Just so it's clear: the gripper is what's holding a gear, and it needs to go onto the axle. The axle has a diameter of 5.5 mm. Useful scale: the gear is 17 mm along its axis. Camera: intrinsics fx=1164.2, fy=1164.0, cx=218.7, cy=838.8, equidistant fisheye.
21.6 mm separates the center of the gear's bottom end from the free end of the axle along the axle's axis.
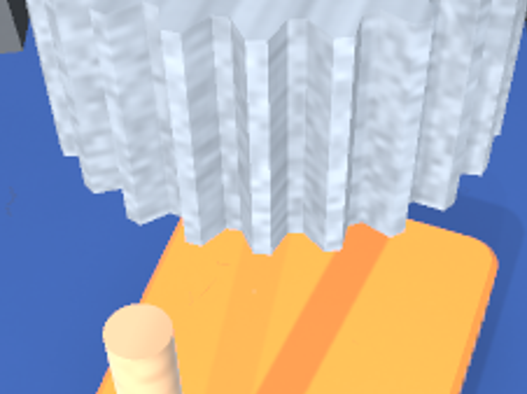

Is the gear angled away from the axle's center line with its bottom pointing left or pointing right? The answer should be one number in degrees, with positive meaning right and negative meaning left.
0
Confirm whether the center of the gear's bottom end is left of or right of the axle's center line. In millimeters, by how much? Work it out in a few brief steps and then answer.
Bottom at x=277, y=90, axle at x=137, y=331
Gap along the axis ≈ 21.6 mm
Pushed straight on, it lands at x=279, y=284
Its miss has a component of 145.2 px right
Scale that way ≈ 12.85 px/mm
Offset = 145.2 / 12.85 = 11.3 mm
Answer: Right, 11.3 mm
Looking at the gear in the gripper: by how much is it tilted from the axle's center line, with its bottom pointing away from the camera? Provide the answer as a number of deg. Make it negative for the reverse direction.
0
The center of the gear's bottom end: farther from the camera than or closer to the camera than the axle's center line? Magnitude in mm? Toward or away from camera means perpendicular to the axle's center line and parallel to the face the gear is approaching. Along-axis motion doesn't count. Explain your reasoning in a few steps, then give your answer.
Bottom at x=277, y=90, axle at x=137, y=331
Gap along the axis ≈ 21.6 mm
Pushed straight on, it lands at x=279, y=284
Its miss has a component of 33.7 px farther from the camera
Scale that way ≈ 10.0 px/mm
Offset = 33.7 / 10.0 = 3.4 mm
Answer: Farther, 3.4 mm
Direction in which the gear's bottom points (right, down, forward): [0.05, 0.17, 0.98]
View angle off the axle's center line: 36°
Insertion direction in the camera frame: [0.05, 0.17, 0.98]
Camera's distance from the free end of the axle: 9.3 cm
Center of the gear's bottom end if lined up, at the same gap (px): x=101, y=142
